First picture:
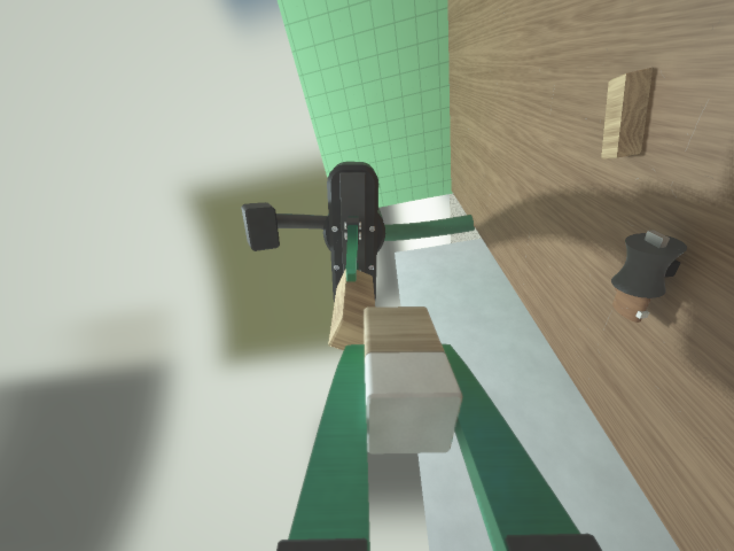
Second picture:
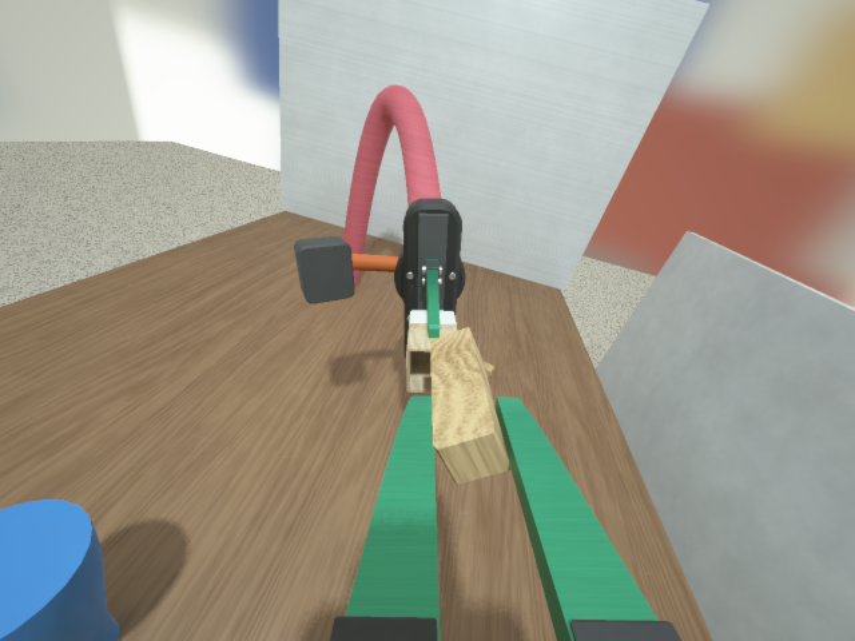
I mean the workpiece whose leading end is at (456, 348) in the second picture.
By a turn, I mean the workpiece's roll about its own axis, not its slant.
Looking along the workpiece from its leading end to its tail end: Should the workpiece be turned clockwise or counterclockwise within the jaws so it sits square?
Counterclockwise
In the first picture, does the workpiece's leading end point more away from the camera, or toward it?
Toward
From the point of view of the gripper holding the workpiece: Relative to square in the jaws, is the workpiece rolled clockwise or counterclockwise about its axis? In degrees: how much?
Counterclockwise, 24°
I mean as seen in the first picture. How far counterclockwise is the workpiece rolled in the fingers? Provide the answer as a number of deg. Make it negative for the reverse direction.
-24
